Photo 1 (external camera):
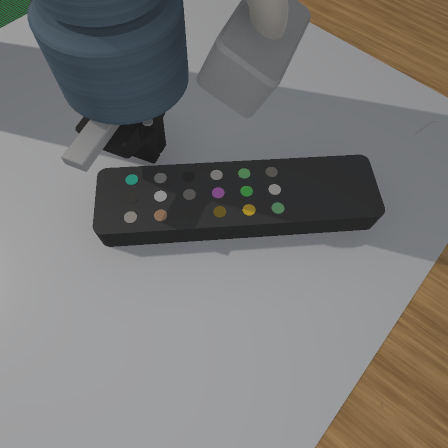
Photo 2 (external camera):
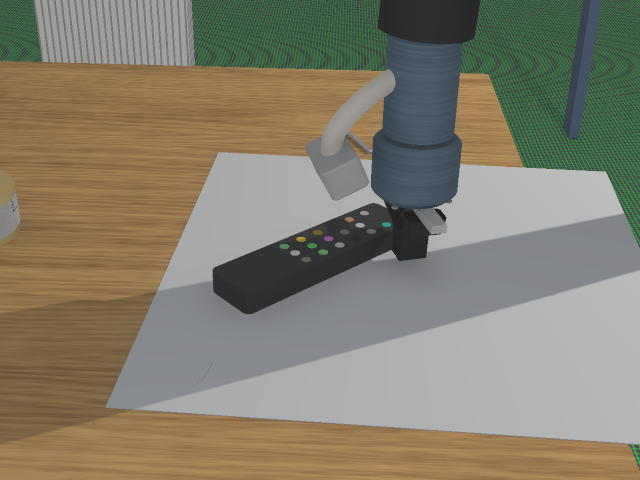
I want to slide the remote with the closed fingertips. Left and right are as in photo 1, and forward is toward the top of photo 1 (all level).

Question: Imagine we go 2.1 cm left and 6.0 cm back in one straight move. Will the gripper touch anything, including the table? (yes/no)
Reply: yes
